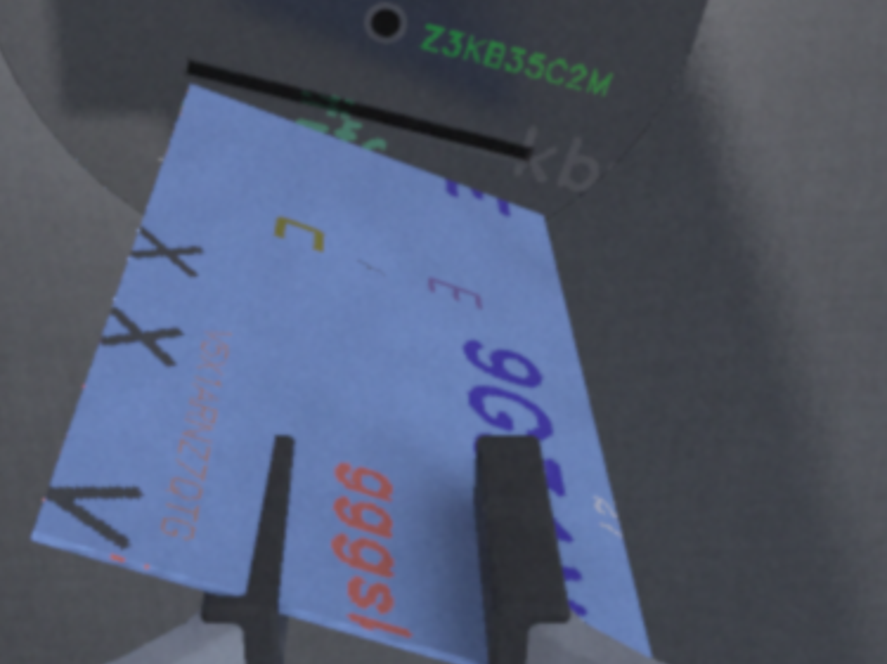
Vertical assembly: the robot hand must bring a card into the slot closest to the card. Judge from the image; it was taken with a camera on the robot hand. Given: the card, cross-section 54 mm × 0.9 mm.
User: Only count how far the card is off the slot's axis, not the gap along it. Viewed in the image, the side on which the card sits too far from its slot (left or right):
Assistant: Right
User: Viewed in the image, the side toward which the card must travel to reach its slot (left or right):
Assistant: Left
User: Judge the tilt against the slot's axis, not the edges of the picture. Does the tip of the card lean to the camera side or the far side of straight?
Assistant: It leans to the camera side, by 2°.
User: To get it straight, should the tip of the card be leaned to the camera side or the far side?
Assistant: Lean it 2° to the far side.
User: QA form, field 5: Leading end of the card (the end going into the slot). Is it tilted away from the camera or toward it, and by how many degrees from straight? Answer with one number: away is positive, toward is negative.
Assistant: -2°
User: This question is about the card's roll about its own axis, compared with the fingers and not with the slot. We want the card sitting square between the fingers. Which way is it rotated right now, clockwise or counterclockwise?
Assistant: Right now it's rotated clockwise, by 23°.
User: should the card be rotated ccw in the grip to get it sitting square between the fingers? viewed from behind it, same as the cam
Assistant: yes
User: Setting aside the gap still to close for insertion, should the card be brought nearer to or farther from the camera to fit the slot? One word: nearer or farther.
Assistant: farther
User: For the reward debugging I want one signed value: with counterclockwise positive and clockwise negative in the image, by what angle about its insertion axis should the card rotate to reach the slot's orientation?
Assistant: 7°
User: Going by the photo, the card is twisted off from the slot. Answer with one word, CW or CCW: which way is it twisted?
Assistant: CW
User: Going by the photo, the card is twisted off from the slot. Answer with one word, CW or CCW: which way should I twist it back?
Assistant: CCW
